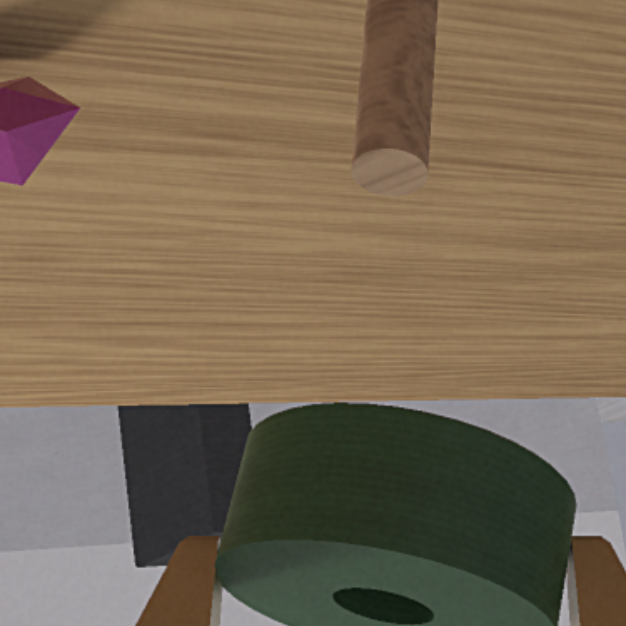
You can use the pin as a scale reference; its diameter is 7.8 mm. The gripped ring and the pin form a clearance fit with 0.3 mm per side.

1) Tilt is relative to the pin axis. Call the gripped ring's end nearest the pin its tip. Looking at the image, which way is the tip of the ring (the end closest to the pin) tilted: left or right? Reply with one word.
right

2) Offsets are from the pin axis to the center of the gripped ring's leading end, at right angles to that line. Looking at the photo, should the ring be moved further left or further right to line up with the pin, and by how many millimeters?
Further left, 3.8 mm

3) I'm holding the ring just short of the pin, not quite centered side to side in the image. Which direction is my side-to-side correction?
Leftward.

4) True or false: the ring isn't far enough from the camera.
True

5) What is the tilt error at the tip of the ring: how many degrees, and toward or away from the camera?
5° toward the camera

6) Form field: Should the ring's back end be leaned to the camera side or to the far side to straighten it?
The back end should be leaned 5° to the camera side.
